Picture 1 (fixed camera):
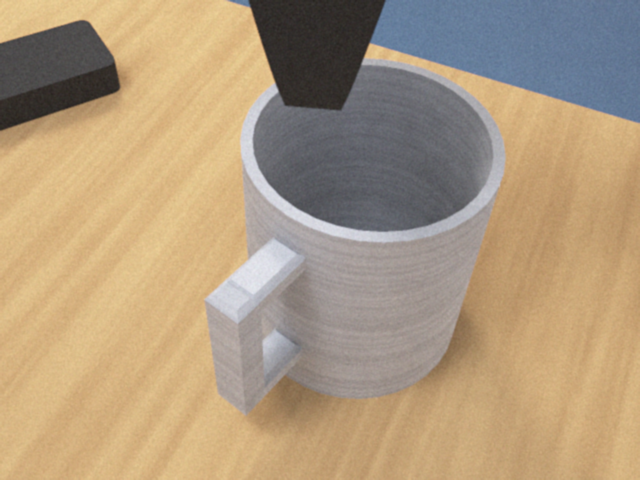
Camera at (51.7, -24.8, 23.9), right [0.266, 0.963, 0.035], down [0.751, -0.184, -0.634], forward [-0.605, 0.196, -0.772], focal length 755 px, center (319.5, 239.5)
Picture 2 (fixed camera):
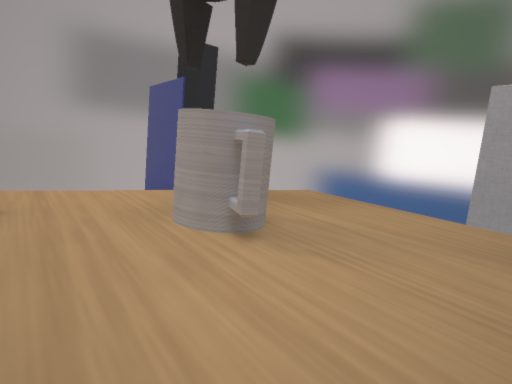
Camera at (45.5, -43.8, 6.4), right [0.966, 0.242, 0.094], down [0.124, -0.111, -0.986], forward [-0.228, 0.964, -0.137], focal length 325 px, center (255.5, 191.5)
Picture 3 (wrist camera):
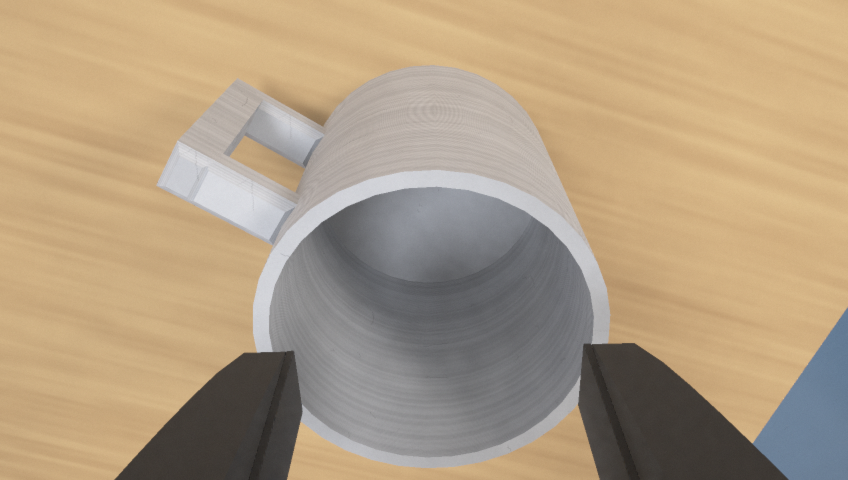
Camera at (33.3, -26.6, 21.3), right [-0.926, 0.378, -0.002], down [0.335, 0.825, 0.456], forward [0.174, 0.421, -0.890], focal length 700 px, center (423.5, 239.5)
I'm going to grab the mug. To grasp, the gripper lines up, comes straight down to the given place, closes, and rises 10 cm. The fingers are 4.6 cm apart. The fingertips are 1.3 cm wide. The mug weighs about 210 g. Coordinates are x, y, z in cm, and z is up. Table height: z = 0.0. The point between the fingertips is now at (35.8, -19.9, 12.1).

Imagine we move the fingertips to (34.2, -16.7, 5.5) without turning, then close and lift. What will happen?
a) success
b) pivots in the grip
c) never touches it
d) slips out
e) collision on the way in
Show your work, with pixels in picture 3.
Open fingertips: (449, 292) and (625, 287)
Their height above the table: 5.5 cm
Way in: clear.
The fingers overlap it by 3.1 cm from their tips.
Width at the pads: 0.8 cm
Once gripped, the pads press on it about 5° from head-on.
Weight: about 210 g
Center of mass: (411, 223), 4.3 cm horizontally from the middle of where it's gripped
The pads can hold that.
Answer: a
